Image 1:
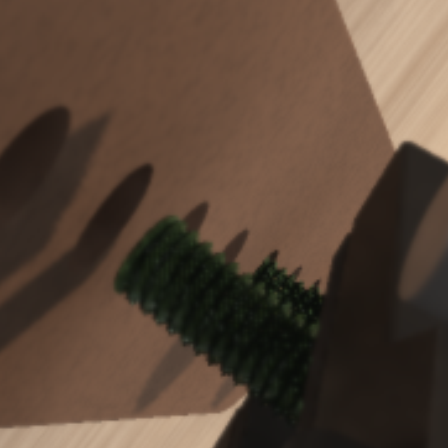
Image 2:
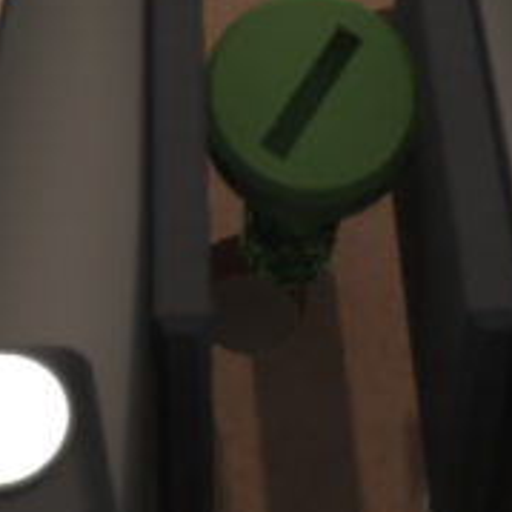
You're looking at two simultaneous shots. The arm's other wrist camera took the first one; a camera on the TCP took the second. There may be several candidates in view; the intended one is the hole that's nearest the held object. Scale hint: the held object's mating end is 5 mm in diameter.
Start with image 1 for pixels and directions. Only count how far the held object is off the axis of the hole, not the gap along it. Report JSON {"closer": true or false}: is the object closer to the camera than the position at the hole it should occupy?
{"closer": false}

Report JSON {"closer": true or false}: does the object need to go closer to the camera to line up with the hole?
{"closer": true}

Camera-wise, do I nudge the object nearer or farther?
nearer

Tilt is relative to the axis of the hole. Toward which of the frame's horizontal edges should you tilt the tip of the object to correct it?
Toward the bottom edge
